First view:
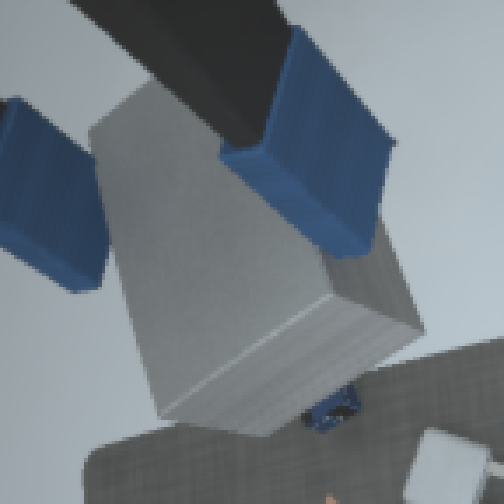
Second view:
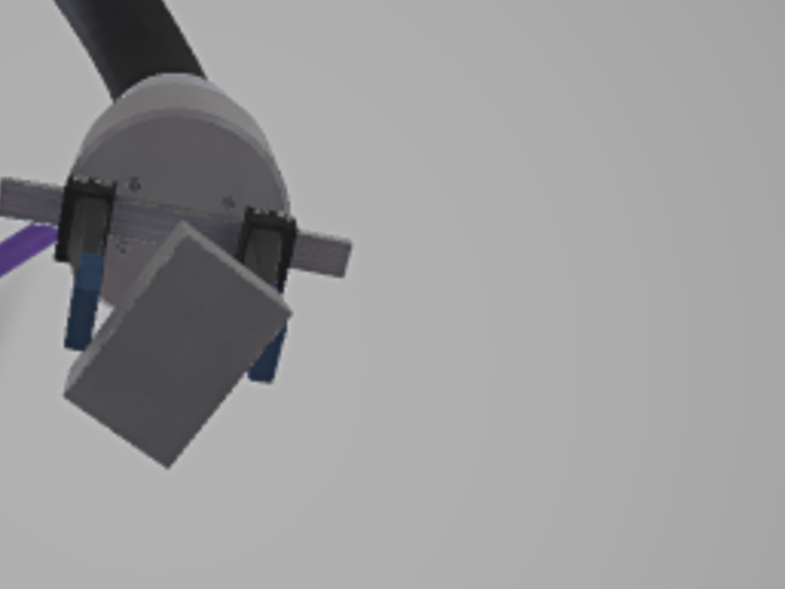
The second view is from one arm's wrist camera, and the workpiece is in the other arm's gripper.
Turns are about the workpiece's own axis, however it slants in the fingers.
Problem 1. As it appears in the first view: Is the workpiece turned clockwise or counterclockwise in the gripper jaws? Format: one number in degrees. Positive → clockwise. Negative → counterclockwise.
-27
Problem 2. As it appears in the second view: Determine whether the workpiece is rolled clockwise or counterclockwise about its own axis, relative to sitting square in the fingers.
clockwise
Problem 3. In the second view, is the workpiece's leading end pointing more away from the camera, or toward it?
toward
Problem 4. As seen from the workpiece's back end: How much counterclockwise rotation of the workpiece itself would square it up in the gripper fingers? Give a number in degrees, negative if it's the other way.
-27
